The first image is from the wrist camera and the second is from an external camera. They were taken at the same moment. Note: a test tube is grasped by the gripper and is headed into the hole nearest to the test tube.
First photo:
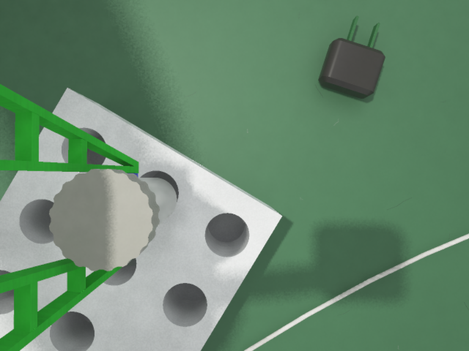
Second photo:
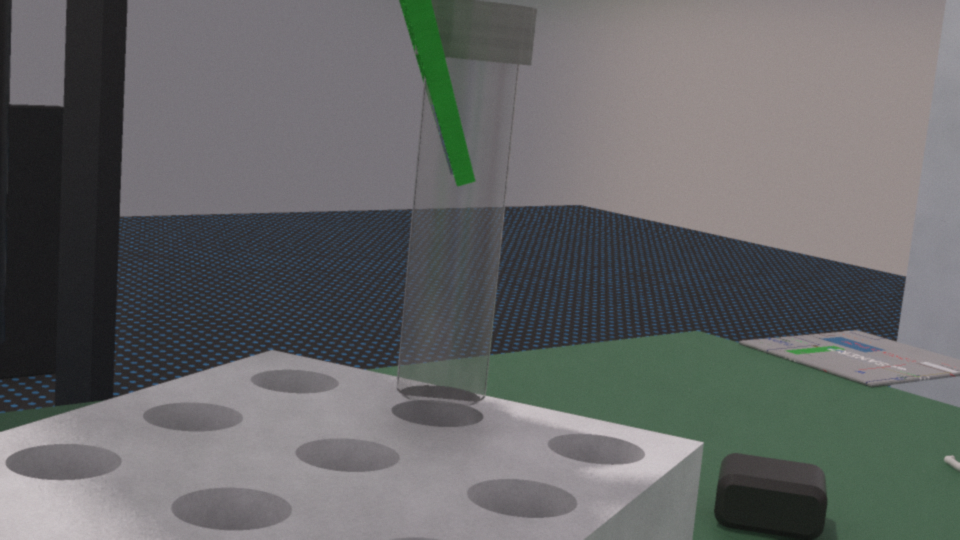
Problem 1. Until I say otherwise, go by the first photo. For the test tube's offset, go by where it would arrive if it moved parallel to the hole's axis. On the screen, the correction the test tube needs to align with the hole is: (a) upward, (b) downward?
(a) upward
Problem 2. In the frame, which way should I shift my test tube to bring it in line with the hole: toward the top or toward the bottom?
top
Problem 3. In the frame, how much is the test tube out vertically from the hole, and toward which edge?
2.8 mm, toward the bottom edge
